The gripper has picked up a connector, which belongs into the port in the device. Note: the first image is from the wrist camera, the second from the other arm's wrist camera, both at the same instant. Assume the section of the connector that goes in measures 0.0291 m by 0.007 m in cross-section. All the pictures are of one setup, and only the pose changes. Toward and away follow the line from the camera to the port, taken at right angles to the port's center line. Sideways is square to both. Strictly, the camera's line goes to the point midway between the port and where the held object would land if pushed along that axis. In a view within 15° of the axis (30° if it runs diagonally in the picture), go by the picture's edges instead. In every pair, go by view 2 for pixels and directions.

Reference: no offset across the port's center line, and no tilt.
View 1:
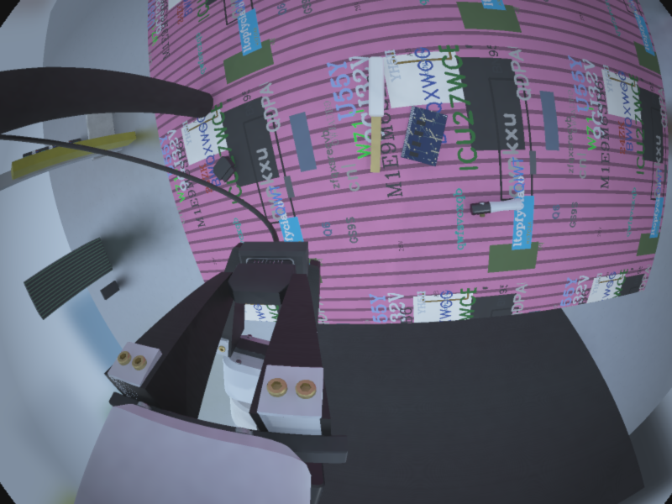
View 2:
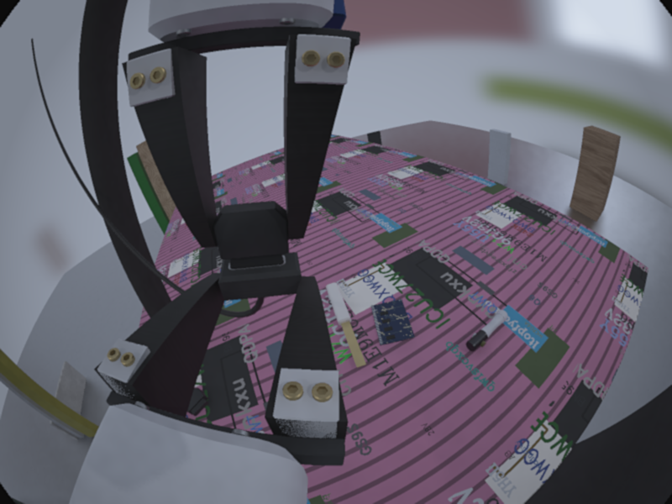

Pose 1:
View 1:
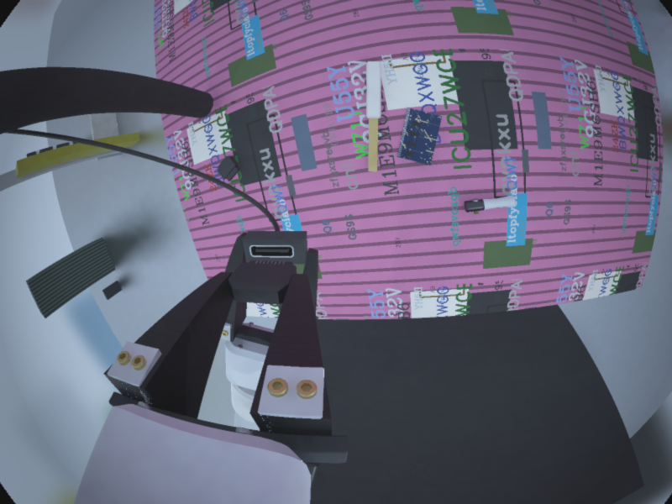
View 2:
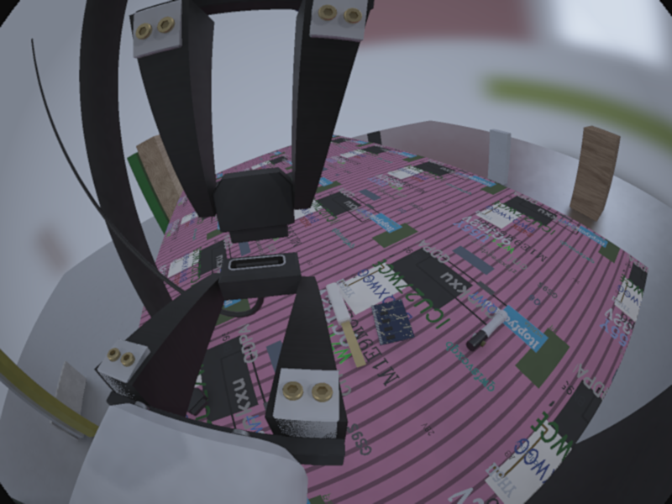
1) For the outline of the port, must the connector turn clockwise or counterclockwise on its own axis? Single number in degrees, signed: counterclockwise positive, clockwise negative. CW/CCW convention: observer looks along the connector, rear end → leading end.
0

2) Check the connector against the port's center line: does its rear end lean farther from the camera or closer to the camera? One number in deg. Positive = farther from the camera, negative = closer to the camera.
3

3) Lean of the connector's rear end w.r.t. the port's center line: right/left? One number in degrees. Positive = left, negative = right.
2
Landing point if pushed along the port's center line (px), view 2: x=263, y=263
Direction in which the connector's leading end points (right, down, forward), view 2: [-0.02, 0.81, 0.59]

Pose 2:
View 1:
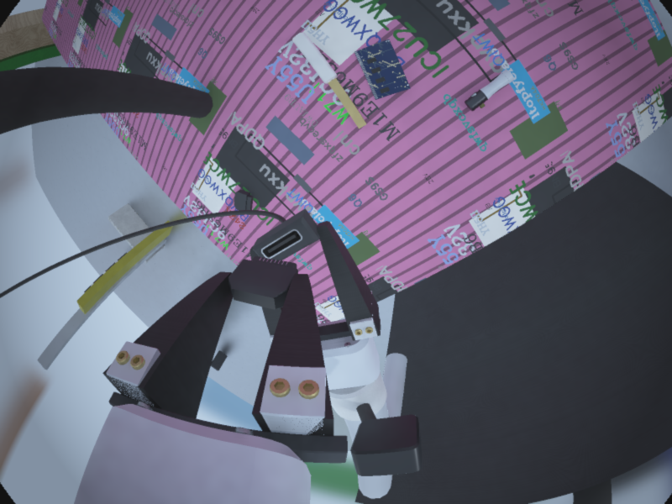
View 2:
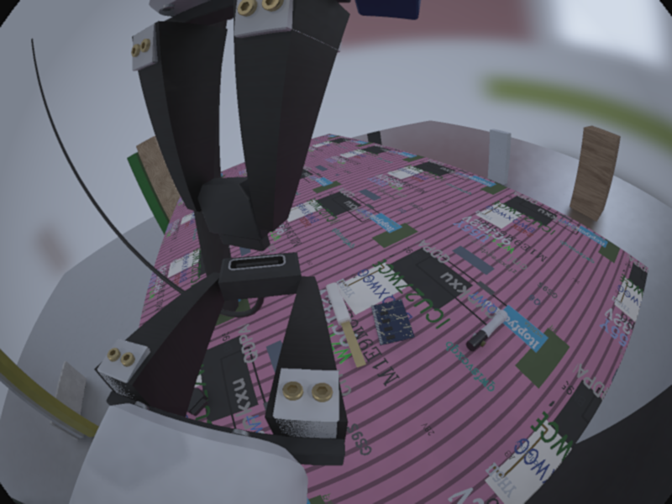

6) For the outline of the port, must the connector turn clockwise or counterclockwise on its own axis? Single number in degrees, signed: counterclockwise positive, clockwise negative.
36

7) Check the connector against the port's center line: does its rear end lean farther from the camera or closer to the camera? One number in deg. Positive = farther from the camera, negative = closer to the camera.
5

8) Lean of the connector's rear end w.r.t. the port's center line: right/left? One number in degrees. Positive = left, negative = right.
8
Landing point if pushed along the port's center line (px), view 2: x=249, y=267
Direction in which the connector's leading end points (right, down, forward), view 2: [0.09, 0.80, 0.59]
